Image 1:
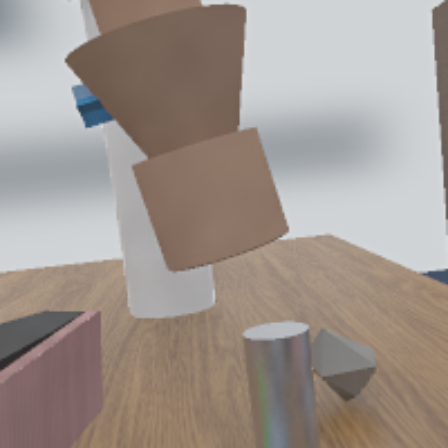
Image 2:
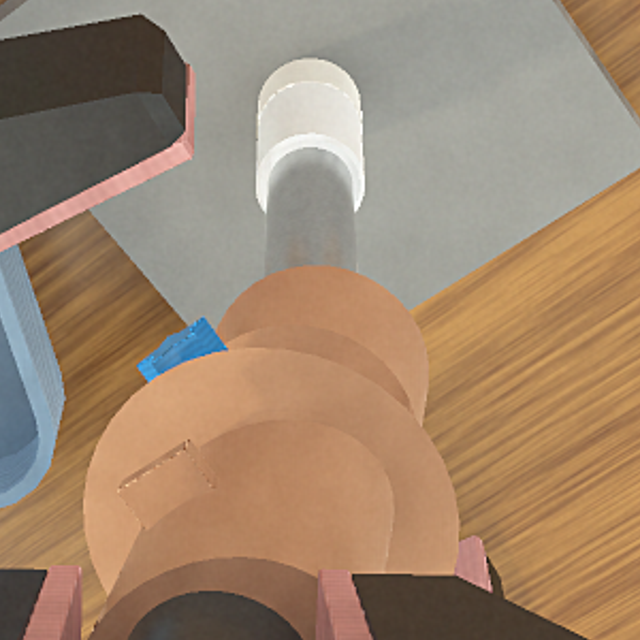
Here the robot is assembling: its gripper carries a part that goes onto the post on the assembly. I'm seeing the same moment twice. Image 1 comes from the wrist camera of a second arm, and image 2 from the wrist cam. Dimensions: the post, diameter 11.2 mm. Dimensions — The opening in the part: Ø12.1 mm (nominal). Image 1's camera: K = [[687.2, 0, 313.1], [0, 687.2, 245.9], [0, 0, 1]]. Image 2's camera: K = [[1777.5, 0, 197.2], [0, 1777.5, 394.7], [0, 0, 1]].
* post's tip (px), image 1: (275, 330)
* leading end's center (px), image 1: (229, 250)
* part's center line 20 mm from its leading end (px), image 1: (191, 137)
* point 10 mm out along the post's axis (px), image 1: (269, 272)
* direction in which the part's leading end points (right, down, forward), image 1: [0.30, 0.94, 0.15]
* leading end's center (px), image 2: (318, 369)
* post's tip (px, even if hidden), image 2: (312, 369)
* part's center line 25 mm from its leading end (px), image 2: (287, 468)
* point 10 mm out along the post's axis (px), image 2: (313, 418)
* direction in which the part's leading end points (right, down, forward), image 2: [0.17, -0.35, 0.92]
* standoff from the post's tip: 13.8 mm
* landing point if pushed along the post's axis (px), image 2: (317, 304)
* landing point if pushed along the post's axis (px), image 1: (238, 327)
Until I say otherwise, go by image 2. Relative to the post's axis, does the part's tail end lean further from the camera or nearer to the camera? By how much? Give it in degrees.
10.0° nearer
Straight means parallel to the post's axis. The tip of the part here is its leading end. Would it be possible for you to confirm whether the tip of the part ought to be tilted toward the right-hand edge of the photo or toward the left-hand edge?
It ought to be tilted toward the left-hand edge.
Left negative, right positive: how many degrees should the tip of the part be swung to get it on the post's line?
-6.7°
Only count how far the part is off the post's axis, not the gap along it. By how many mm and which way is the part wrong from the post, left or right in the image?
0.7 mm right
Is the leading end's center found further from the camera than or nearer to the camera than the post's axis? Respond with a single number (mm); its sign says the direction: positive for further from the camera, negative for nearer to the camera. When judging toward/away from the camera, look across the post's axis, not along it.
-8.0
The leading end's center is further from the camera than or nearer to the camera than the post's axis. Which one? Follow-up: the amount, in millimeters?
8.0 mm nearer
